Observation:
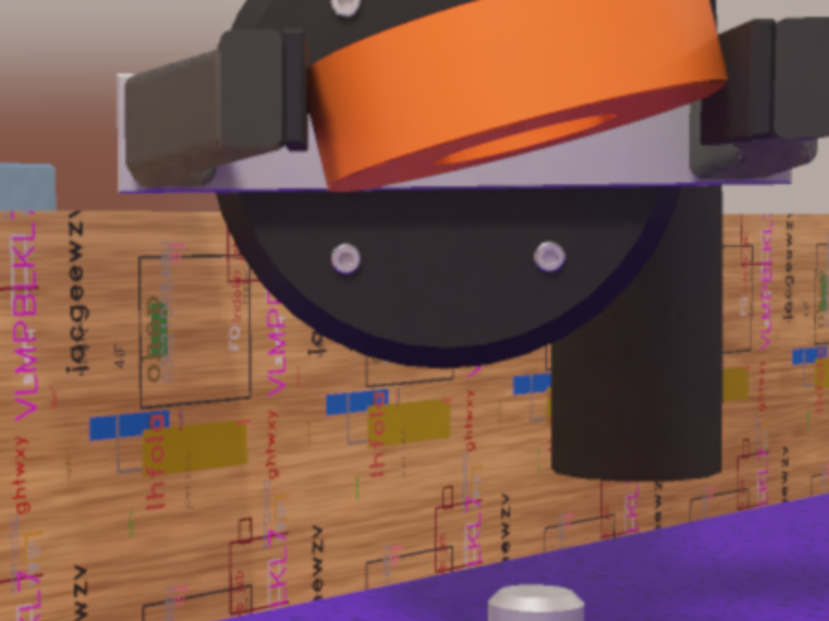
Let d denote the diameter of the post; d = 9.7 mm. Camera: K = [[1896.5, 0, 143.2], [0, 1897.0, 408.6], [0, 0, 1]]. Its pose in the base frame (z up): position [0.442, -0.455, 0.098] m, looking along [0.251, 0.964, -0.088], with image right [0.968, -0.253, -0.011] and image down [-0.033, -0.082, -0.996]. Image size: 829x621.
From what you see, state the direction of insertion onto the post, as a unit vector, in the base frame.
[0.00, 0.00, -1.00]
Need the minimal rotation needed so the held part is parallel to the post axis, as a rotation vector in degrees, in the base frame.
[7, 12, 0]
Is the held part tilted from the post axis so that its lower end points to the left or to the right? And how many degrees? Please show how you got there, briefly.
Lower end at (524, 140)
10 mm back along its center line: (502, 51)
If it were straight, that would be at (524, 47)
The difference has a component of 22.4 px to the left
At about 9.35 px/mm, that's 22.4 / 9.35 = 2.4 mm
Its top leans asin(2.4 / 10) = 14° that way, so its lower end points to the right
Answer: 14° right
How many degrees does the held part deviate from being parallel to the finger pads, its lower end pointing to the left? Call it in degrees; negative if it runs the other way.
-14
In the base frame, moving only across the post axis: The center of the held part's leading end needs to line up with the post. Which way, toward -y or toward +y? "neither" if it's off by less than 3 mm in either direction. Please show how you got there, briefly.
Move to the right ≈ 1.6 mm, along [0.90, -0.44, 0.00]
Move further from the camera ≈ -14.7 mm, along [0.44, 0.90, 0.00]
y: 1.6 × -0.44 + -14.7 × 0.9 = -13.9 mm
Answer: -y
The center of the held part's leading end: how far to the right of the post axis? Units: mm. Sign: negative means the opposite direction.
-1.6
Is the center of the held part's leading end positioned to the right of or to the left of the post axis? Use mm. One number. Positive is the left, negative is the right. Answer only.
1.6
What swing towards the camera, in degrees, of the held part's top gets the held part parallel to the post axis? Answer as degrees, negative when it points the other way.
2
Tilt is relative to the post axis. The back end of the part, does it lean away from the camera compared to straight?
Yes
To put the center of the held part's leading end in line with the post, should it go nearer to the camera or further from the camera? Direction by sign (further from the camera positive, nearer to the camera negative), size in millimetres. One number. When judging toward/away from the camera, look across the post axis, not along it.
-14.7
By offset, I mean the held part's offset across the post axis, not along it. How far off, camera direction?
14.7 mm too far from the camera.
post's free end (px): (536, 591)
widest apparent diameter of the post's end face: 73 px
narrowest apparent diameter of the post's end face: 13 px
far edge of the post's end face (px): (535, 585)
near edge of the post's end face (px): (536, 598)
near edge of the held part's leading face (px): (521, 123)
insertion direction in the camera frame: [0.01, 1.00, 0.09]
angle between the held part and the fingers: 86°
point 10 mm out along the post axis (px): (536, 495)
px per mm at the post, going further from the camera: 1.8
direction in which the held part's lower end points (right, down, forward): [0.24, 0.97, 0.01]
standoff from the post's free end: 47.2 mm
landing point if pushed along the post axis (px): (521, 567)
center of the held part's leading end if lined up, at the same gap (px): (539, 132)
